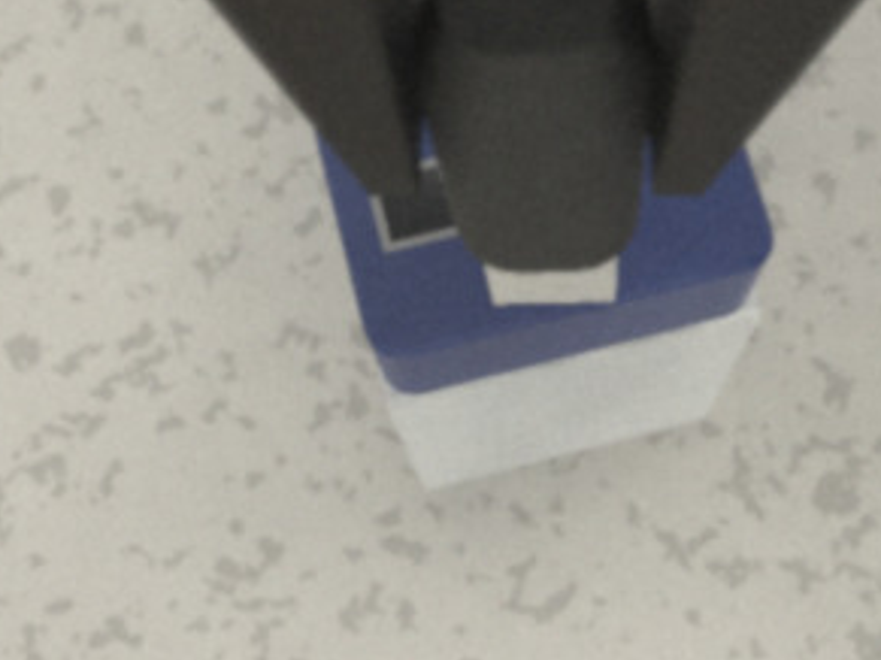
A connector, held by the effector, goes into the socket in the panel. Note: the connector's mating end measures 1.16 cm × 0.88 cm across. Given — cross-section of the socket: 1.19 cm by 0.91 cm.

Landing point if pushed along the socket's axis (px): (549, 382)

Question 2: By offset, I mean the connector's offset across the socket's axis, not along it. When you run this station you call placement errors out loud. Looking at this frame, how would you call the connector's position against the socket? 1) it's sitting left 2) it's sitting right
2

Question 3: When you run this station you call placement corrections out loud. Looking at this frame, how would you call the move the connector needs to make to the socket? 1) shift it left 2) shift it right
1

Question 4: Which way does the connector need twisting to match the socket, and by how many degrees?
Counterclockwise, 15°

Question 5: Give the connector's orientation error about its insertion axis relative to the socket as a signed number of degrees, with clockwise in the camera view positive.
15°
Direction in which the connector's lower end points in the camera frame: [0.06, 0.15, 0.99]

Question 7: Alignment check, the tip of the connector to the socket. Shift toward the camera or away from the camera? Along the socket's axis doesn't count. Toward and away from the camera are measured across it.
Away

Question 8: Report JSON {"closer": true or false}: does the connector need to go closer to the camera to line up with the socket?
{"closer": false}
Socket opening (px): (428, 208)

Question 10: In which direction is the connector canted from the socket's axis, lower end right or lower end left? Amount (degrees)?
Right, 3 degrees

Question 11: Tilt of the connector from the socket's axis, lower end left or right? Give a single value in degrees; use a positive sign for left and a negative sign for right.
-3
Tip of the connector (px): (554, 270)
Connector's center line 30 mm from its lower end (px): (537, 91)
